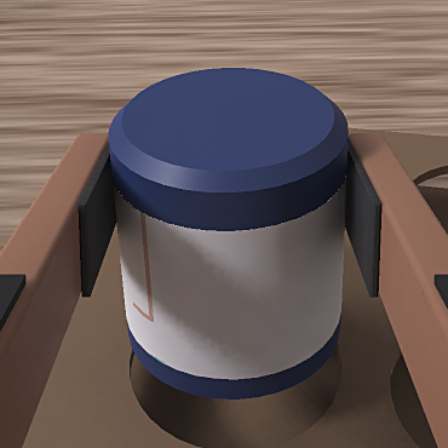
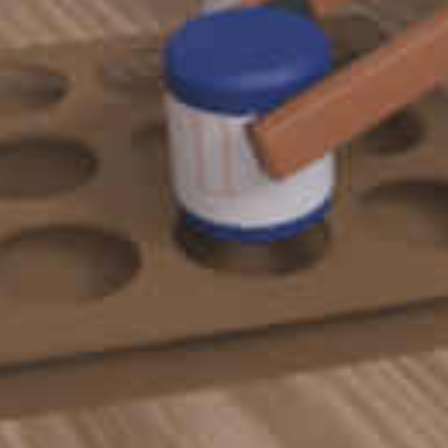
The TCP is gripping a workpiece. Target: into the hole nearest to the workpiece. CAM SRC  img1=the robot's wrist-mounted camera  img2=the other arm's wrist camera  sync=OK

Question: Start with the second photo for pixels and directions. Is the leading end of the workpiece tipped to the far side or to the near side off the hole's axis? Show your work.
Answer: If it were straight, the workpiece would be seen about 59° from end-on
It's seen about 56° from end-on
Its tail end leans 59 - 56 = 3° to the near side, so its leading end points to the far side
So: Far side
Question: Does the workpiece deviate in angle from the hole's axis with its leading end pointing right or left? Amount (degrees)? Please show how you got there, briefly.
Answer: Leading end at (255, 203)
30 mm back along its center line: (248, 82)
If it were straight, that would be at (260, 78)
The difference has a component of 12.4 px left
At about 4.88 px/mm, that's 12.4 / 4.88 = 2.5 mm
Its tail end leans asin(2.5 / 30) = 5° that way, so its leading end points right
So: Right, 5°
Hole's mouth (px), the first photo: (235, 360)
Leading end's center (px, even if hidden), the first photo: (234, 330)
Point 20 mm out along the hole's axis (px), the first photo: (234, 273)
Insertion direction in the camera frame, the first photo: [0.01, 0.82, 0.58]
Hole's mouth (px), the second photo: (252, 233)
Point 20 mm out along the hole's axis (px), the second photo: (256, 153)
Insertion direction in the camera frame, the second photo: [0.02, 0.86, 0.52]
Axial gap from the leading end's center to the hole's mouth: 7.6 mm
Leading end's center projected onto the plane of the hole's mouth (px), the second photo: (253, 233)
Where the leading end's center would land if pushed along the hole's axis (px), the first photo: (234, 361)
